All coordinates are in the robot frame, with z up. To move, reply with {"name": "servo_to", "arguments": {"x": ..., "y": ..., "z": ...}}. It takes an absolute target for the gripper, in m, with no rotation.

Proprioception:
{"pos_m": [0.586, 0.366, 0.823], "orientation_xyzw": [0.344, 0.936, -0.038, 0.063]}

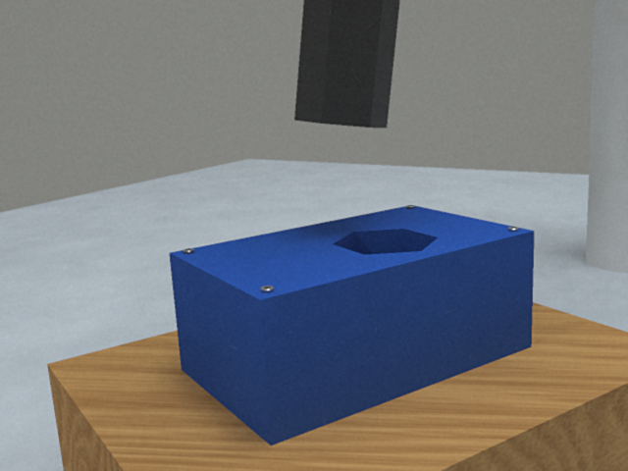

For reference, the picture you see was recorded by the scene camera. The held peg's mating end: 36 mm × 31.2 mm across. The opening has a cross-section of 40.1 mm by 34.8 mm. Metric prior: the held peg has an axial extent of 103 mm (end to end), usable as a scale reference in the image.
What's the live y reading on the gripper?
0.366
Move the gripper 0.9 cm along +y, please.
{"name": "servo_to", "arguments": {"x": 0.586, "y": 0.375, "z": 0.823}}
